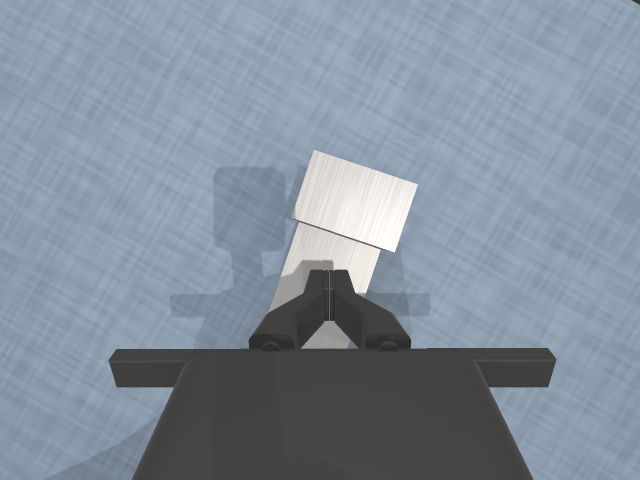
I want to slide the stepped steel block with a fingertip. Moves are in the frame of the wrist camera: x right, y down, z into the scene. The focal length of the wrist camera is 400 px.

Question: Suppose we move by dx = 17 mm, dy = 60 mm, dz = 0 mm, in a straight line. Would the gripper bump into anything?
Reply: No

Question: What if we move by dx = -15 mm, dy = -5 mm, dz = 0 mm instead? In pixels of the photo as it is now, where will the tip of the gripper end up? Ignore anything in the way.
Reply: (293, 272)

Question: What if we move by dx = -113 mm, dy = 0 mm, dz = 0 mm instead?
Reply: (55, 285)

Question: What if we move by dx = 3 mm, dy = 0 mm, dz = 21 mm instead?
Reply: (334, 280)

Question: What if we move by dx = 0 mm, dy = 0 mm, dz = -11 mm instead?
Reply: (329, 288)

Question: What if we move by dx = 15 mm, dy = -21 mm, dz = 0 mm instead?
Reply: (366, 235)

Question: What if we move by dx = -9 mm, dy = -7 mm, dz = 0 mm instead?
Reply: (308, 267)

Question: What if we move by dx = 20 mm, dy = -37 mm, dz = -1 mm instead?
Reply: (378, 195)
